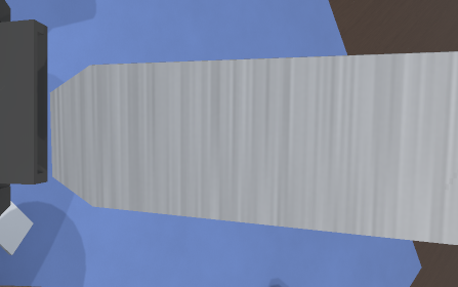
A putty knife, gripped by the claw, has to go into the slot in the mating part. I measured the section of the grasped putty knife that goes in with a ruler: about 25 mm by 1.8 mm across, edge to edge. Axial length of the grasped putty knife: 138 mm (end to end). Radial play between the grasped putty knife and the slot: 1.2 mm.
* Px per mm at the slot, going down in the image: 5.1
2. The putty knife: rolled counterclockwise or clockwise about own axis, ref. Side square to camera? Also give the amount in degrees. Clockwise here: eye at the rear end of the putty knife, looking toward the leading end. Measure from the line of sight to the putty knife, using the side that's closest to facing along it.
8 deg counterclockwise
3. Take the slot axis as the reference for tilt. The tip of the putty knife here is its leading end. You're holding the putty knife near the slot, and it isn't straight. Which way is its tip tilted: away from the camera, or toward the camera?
away
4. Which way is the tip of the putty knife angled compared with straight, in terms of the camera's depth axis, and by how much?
Away from the camera, 8°
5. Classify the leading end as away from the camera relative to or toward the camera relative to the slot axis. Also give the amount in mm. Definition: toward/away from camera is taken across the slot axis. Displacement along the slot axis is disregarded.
6 mm toward
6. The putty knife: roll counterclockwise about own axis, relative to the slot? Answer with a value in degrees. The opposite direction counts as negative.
8
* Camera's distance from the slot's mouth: 11.8 cm
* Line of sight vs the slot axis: 71 deg
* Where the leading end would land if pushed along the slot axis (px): (30, 134)
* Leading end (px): (52, 134)
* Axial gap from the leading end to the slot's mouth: 4 mm
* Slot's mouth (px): (40, 103)
